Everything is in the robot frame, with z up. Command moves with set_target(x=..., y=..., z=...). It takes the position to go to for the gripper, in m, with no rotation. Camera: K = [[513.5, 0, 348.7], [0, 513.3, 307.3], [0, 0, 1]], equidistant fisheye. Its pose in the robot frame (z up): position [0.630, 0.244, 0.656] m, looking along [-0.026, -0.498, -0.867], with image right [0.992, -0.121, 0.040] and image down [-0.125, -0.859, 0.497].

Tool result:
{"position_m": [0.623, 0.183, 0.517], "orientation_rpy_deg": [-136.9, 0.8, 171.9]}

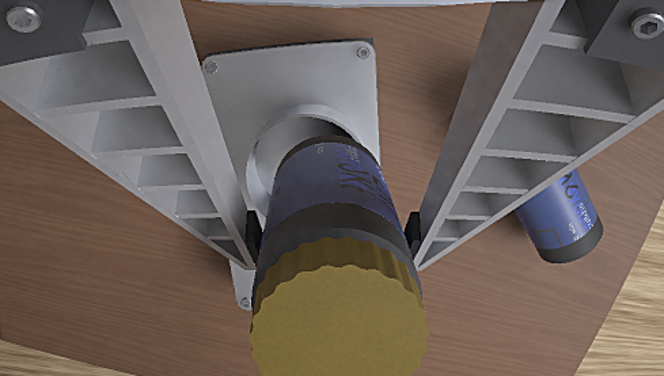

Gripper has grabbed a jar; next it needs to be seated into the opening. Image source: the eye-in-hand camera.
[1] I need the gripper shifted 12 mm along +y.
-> set_target(x=0.623, y=0.195, z=0.517)
